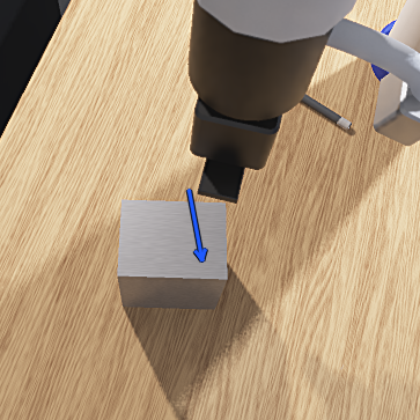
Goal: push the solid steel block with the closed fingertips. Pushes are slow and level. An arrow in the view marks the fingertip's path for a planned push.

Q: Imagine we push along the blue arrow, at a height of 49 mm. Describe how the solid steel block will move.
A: It slides, and turns clockwise by about 45° (seen from above).

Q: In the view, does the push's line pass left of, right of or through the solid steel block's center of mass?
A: Right of it

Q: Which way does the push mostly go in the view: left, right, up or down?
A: down

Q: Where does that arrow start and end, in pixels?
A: From (189, 190) to (202, 259)
